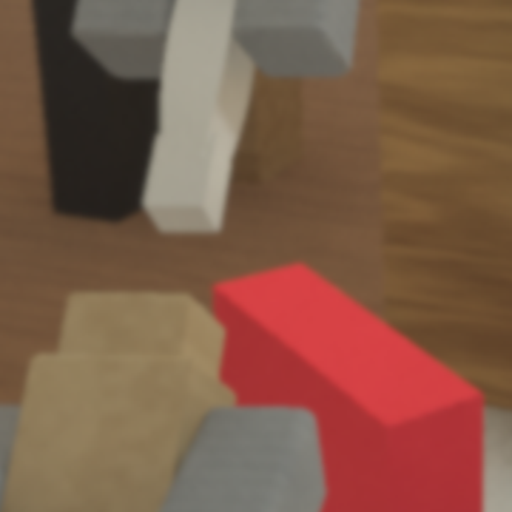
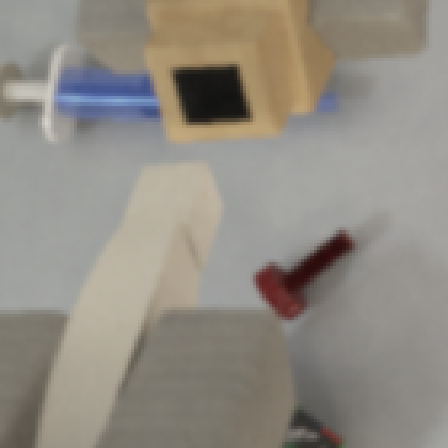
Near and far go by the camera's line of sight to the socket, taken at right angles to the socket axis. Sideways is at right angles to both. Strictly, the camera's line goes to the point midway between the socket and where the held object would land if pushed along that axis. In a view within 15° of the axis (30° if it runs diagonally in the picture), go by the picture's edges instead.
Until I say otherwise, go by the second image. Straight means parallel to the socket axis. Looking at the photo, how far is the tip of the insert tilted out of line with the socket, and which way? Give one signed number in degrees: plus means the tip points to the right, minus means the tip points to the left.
-6°

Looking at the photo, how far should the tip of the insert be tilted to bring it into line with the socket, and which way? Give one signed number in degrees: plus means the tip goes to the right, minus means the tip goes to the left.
6°

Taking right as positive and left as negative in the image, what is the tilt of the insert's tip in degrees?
-6°

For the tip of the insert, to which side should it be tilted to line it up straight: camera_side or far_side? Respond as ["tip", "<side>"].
["tip", "far_side"]

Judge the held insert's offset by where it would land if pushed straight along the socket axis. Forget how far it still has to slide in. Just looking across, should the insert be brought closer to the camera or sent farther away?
closer

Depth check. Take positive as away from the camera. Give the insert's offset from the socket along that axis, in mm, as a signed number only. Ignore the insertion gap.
+3

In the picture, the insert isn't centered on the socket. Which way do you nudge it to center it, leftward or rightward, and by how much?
Leftward, 2 mm

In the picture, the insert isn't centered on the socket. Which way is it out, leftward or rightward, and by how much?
Rightward, 2 mm
